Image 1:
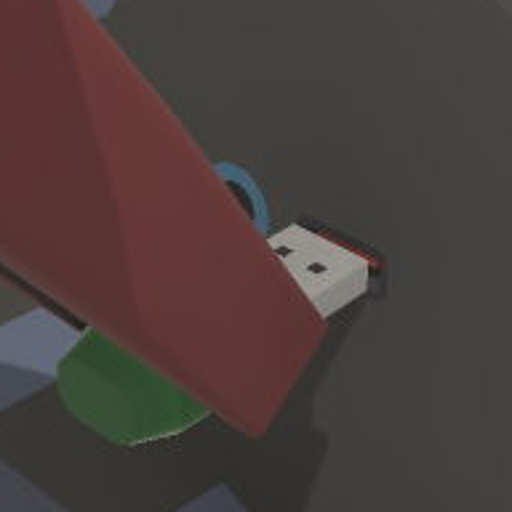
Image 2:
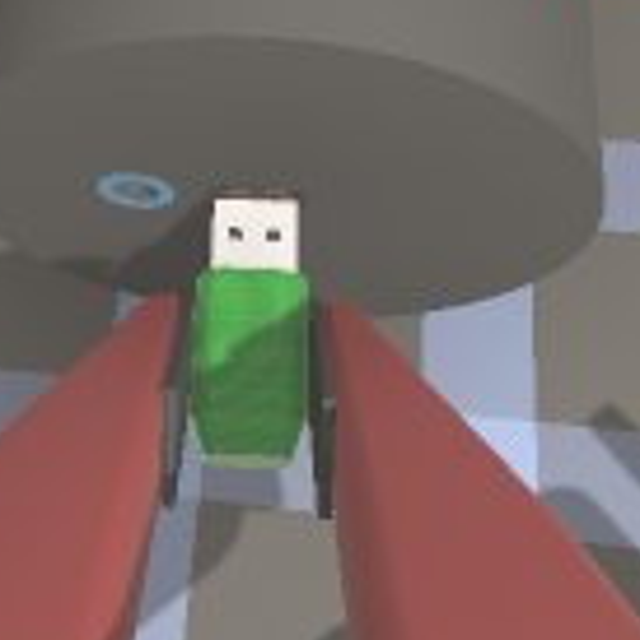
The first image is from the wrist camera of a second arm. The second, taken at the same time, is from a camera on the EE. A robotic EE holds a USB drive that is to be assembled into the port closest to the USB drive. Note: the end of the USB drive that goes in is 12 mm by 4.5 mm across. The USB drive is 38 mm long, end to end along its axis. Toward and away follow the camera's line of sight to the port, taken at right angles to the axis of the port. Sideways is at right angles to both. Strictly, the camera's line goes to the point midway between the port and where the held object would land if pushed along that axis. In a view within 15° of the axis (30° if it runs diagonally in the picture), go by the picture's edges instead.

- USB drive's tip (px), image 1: (330, 256)
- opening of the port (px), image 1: (341, 257)
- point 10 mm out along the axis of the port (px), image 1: (283, 290)
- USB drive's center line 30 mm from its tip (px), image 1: (148, 368)
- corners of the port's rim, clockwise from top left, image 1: (304, 222), (380, 259), (379, 294), (305, 256)
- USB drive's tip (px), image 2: (255, 205)
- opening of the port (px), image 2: (258, 198)
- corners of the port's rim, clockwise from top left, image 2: (216, 189), (300, 194), (300, 208), (218, 202)
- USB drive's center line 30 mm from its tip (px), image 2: (248, 405)
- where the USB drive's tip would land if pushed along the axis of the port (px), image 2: (255, 196)
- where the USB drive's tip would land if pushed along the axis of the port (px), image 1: (339, 251)
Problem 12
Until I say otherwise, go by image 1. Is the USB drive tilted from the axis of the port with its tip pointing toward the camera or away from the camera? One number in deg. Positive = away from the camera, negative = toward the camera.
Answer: 2
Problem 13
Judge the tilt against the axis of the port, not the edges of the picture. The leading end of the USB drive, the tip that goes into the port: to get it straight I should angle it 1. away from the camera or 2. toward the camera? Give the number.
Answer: 2
